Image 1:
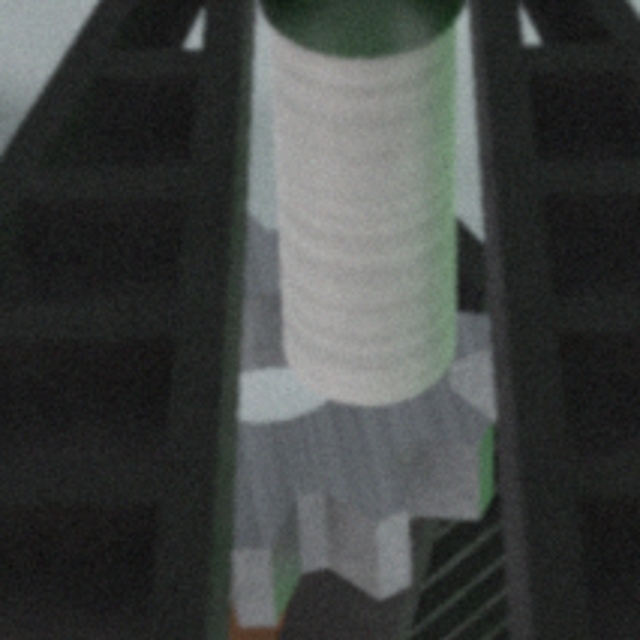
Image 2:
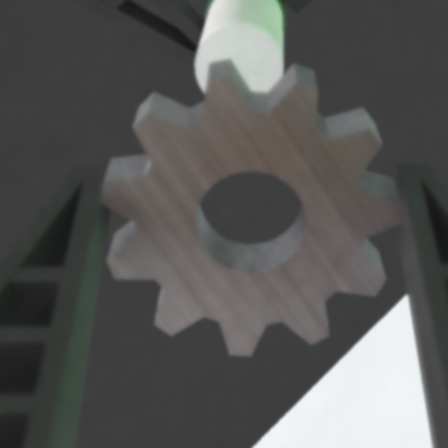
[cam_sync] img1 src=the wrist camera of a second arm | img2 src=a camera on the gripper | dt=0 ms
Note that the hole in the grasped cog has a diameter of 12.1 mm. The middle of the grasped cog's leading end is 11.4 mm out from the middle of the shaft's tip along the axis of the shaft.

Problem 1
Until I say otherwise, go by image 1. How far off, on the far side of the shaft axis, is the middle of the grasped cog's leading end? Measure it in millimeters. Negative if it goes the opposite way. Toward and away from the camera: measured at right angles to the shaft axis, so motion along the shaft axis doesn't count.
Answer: +10.6

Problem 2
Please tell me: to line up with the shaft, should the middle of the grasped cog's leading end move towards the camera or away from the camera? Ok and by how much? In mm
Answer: 10.6 mm towards
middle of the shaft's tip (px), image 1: [369, 342]
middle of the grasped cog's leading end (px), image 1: [267, 355]
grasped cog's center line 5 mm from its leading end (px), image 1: [271, 405]
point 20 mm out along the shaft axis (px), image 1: [373, 554]
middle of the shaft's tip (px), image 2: [239, 67]
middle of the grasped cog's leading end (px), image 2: [251, 196]
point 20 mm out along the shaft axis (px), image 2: [232, 115]
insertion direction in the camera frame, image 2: [0.01, -0.35, 0.94]
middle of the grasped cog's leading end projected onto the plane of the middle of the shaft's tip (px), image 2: [253, 164]
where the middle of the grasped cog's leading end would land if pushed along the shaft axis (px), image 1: [260, 233]

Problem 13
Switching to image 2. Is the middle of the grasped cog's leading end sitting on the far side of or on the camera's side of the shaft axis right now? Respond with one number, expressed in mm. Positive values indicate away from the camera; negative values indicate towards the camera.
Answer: +12.3

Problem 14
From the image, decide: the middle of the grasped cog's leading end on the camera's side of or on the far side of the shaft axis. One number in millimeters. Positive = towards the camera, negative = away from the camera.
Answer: -12.3
